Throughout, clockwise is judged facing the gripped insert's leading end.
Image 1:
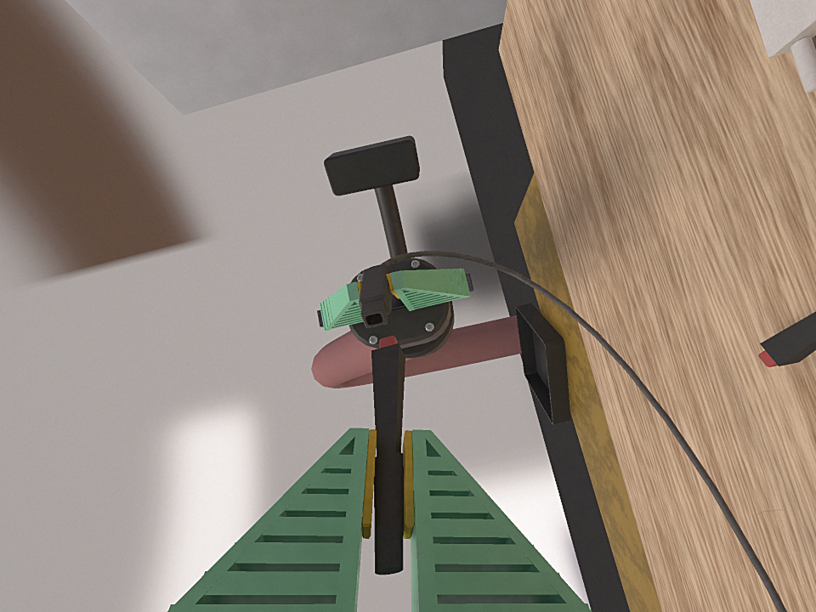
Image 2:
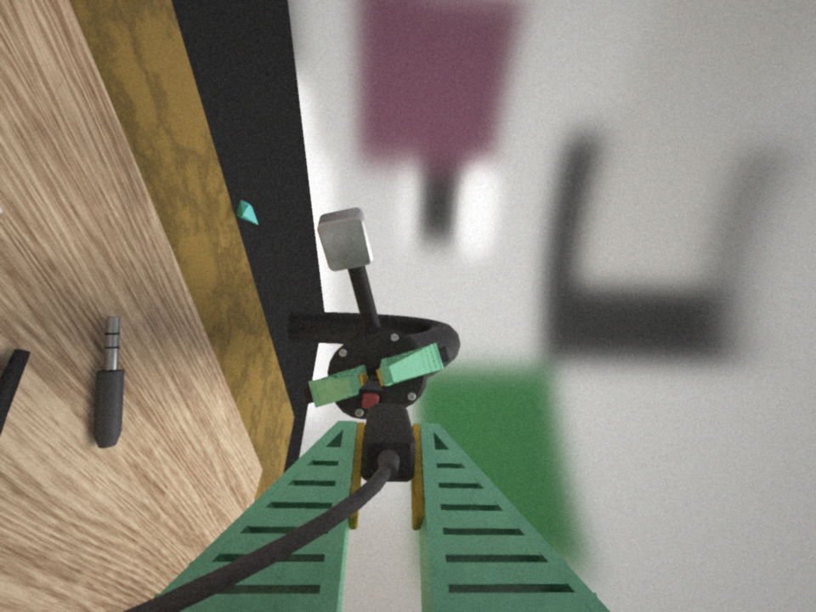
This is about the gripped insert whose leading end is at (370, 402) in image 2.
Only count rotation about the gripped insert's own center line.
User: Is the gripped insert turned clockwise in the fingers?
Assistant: yes
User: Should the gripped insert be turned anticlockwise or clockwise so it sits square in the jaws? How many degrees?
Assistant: anticlockwise, 22°
